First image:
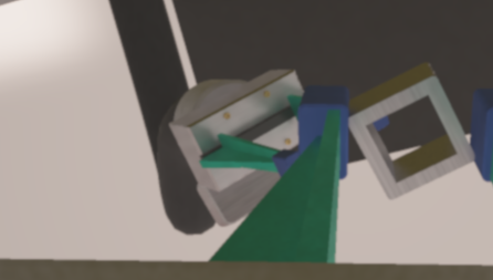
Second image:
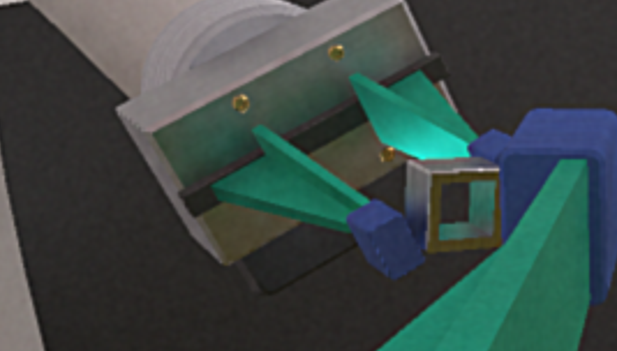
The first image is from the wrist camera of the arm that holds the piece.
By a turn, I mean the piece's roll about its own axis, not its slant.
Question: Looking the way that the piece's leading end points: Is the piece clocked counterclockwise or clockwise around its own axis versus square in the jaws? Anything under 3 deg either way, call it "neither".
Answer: counterclockwise

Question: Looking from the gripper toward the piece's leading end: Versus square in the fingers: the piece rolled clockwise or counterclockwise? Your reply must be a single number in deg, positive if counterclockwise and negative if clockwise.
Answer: 28

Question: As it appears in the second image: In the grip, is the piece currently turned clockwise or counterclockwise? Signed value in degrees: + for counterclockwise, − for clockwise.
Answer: -28
